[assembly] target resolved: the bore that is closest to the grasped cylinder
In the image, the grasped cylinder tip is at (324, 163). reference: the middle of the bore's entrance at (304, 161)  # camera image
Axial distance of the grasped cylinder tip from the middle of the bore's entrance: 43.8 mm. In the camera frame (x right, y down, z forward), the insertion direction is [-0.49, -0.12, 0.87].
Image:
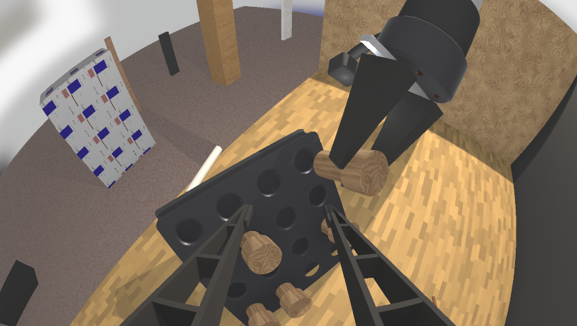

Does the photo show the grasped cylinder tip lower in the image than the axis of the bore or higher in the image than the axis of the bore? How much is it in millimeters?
1.5 mm higher

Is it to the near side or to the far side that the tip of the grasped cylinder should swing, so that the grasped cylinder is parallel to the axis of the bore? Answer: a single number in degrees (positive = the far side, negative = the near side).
+1

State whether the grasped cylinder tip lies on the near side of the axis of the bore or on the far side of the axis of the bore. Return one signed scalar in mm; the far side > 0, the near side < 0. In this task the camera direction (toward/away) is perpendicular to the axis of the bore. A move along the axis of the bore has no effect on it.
-5.5

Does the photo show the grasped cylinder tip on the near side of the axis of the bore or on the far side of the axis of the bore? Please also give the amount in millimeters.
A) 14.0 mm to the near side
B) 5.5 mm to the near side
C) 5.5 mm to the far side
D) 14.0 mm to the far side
B

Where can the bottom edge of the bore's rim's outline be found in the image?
(302, 172)

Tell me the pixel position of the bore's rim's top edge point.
(307, 149)

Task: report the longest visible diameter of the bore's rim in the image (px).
23

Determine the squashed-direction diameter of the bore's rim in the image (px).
19

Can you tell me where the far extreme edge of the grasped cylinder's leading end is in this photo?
(334, 165)

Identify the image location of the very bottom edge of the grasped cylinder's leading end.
(321, 176)

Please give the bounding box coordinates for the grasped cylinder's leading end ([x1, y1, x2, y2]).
[313, 150, 334, 176]

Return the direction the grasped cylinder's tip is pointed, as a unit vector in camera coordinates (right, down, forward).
[-0.49, -0.12, 0.86]

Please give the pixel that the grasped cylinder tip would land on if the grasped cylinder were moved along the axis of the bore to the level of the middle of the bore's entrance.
(301, 159)
